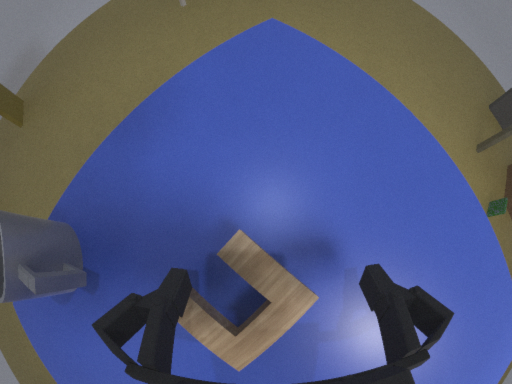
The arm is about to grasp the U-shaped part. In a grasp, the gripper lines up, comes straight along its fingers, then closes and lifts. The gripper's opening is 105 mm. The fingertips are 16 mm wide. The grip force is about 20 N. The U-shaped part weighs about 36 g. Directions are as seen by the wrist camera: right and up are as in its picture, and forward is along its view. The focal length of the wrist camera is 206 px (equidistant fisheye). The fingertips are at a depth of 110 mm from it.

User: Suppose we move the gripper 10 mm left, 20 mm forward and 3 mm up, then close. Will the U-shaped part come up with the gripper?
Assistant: Yes

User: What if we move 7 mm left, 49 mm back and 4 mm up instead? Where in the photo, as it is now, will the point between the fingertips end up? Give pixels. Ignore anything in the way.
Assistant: [273, 328]

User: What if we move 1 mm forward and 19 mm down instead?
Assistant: [277, 308]
